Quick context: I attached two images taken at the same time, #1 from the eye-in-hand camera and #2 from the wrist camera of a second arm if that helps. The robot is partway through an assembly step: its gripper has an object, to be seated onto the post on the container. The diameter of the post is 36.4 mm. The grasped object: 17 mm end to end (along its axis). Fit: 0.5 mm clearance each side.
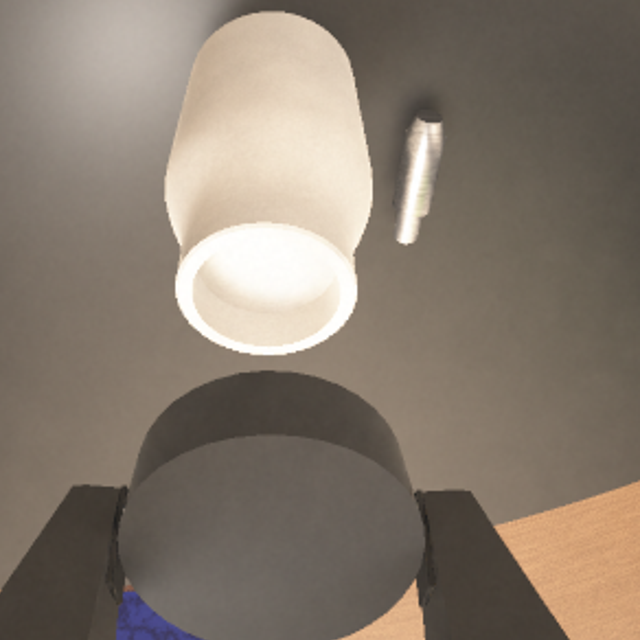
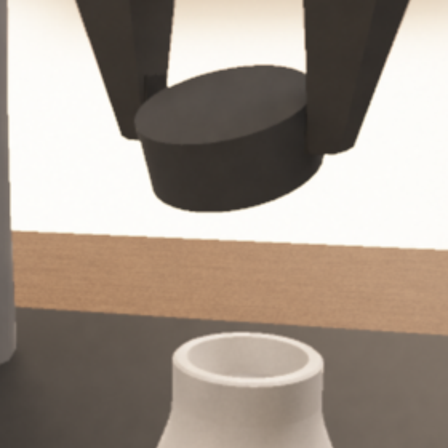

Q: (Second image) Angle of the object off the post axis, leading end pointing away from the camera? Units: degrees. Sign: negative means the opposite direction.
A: 19

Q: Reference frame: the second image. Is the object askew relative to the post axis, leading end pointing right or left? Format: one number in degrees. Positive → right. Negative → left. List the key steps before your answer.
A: Leading end at (236, 168)
10 mm back along its center line: (228, 129)
If it were straight, that would be at (237, 124)
The difference has a component of 8.4 px left
At about 4.48 px/mm, that's 8.4 / 4.48 = 1.9 mm
Its tail end leans asin(1.9 / 10) = 11° that way, so its leading end points right
So: 11

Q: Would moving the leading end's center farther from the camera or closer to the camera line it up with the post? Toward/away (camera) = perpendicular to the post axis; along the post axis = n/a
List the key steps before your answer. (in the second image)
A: The second image: leading end at (236, 168), post at (247, 355)
The first image: leading end at (270, 483), post at (266, 296)
Let g be the gap along the axis, d the offset away from the second image's camera, and s the offset to the right in the second image
s ≈ -3.4 mm
In the second image it looks 42.5 mm out along the axis: 0.94 g + 0.34 d = 42.5
In the first image it looks 1.3 mm across the axis (right is positive): 0.5 d - 0.87 s = 1.3
Solving: g = 46.4 mm, d = -3.3 mm
So: farther
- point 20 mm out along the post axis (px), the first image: (264, 372)
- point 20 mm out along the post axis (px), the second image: (249, 277)
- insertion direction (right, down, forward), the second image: [0.01, 0.97, 0.26]
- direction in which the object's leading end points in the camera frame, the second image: [0.24, 0.82, 0.52]
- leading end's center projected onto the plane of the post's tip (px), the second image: (233, 360)
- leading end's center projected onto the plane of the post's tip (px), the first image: (273, 279)
